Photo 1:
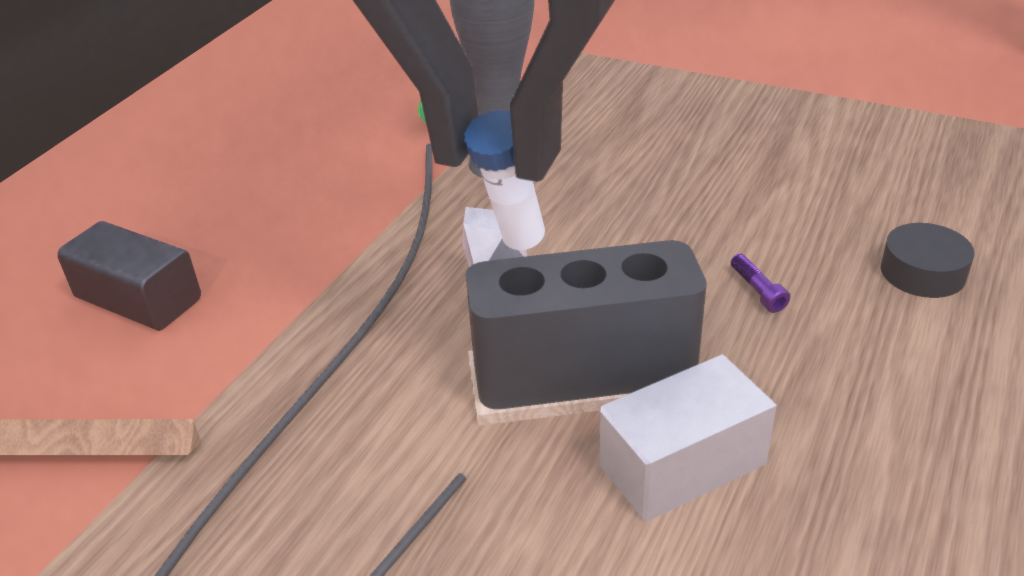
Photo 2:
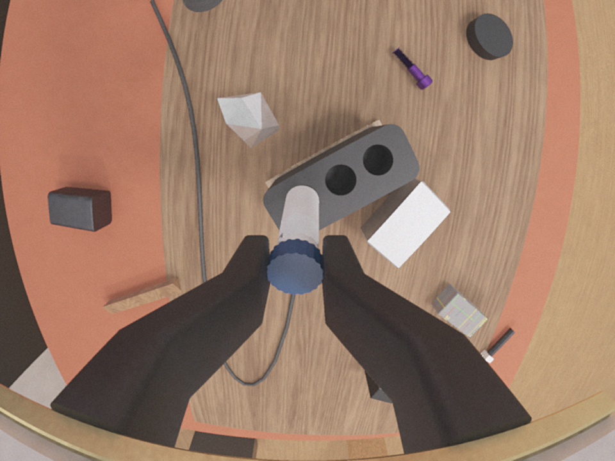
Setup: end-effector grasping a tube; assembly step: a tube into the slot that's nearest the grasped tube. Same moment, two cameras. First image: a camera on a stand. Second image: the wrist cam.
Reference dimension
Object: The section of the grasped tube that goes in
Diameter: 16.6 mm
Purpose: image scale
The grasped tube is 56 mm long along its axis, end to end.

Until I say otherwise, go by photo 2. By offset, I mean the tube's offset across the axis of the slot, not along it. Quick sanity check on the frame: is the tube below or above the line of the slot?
Above

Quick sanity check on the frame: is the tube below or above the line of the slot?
Above

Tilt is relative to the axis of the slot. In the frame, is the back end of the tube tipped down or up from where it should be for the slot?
down

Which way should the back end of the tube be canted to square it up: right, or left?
It should be canted right.

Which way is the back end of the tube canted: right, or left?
It's canted left.

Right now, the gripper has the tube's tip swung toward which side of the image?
Right
